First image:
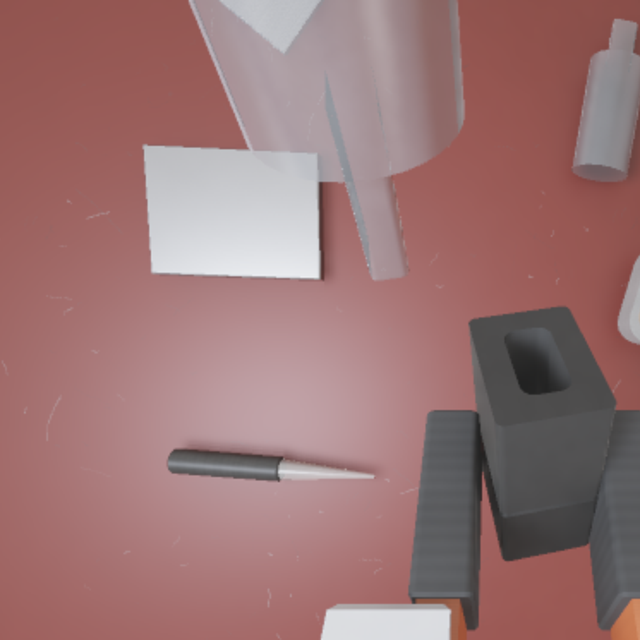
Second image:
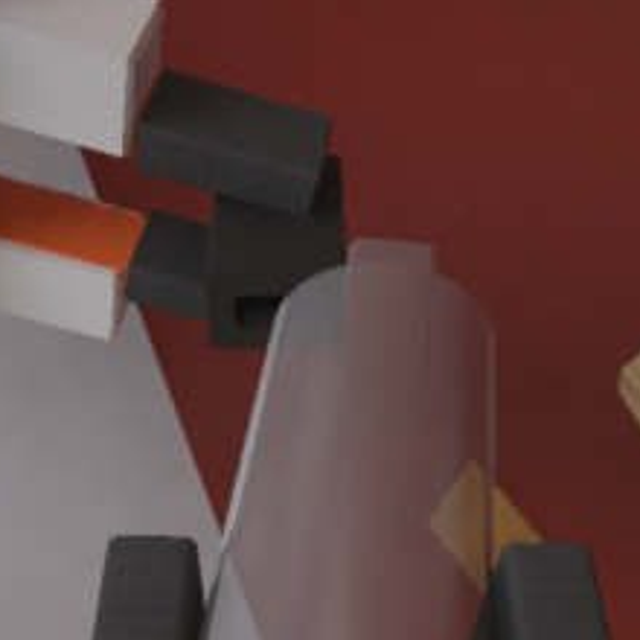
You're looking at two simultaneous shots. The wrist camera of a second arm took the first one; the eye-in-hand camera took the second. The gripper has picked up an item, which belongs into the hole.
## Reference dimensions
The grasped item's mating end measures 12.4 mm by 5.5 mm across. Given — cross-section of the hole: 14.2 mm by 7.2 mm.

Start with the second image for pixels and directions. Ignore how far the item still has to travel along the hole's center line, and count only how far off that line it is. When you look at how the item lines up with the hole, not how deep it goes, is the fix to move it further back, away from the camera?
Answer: Yes
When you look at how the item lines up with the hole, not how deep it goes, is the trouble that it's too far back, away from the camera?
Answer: No
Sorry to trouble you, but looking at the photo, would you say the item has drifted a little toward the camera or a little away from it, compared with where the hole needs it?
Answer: toward
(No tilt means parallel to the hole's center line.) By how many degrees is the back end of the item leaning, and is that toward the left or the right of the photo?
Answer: 7°, toward the left.
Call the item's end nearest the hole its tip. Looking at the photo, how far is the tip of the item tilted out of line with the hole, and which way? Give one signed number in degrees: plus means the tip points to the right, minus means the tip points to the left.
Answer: 7°
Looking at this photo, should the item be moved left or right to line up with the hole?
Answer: It should be moved left.
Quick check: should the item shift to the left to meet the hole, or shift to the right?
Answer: It should shift to the left.
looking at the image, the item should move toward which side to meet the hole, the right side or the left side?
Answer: the left side
